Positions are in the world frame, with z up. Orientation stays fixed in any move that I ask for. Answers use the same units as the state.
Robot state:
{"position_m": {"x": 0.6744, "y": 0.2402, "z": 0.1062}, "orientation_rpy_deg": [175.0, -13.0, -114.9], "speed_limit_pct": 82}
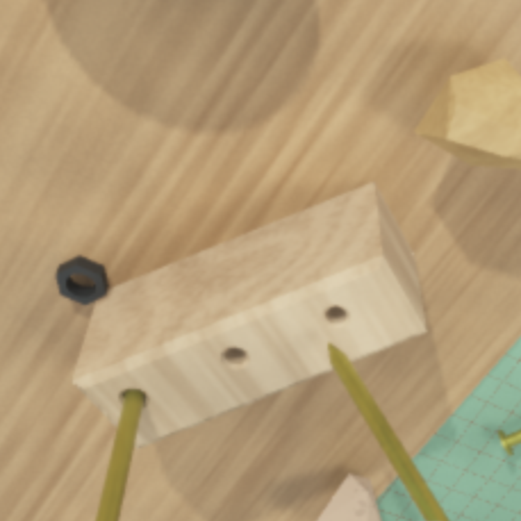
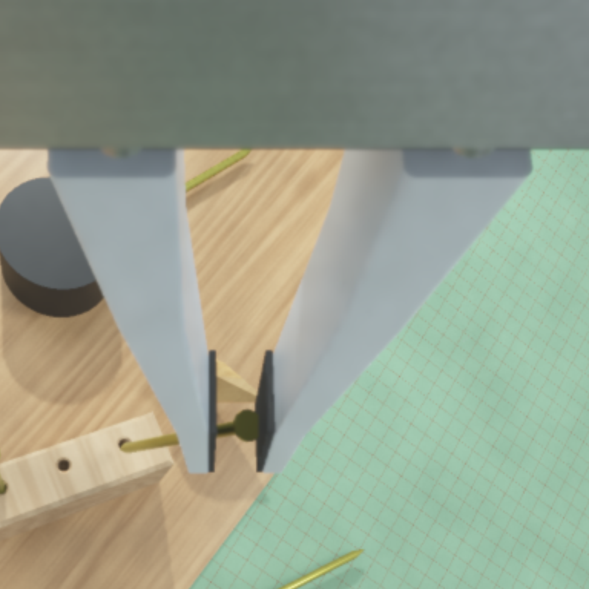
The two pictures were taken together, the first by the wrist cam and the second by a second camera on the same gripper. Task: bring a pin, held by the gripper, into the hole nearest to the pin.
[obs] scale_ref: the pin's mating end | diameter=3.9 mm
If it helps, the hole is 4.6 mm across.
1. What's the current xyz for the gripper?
{"x": 0.6744, "y": 0.2402, "z": 0.1062}
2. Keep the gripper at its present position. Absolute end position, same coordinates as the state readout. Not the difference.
{"x": 0.6744, "y": 0.2402, "z": 0.1062}
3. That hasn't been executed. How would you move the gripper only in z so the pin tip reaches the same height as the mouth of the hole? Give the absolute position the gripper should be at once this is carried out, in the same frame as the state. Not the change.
{"x": 0.6744, "y": 0.2402, "z": 0.1013}
